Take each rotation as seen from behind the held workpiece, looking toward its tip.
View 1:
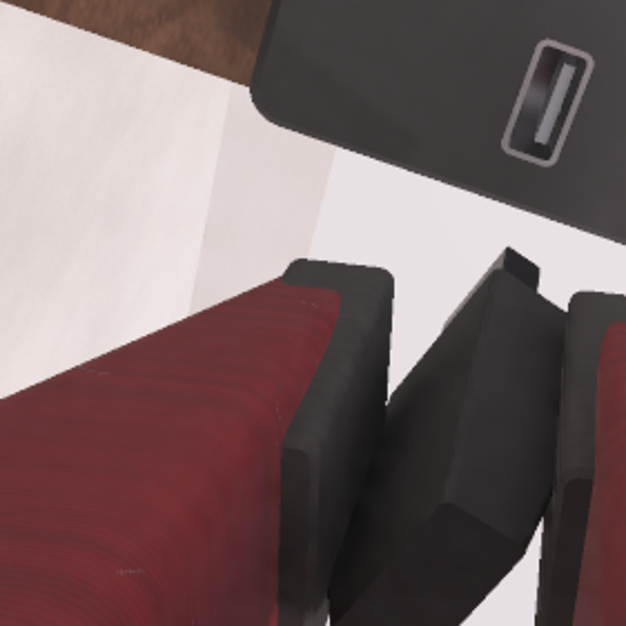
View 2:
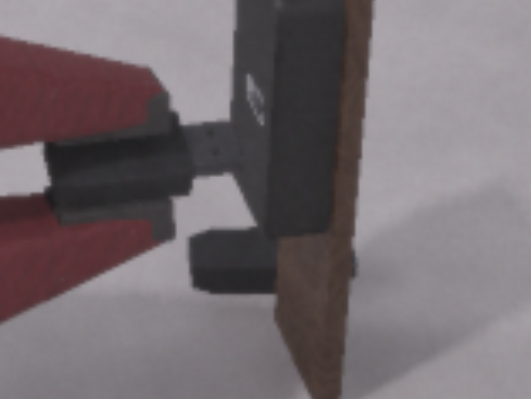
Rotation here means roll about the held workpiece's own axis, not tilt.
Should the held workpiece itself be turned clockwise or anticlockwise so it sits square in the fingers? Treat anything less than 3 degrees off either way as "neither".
Anticlockwise
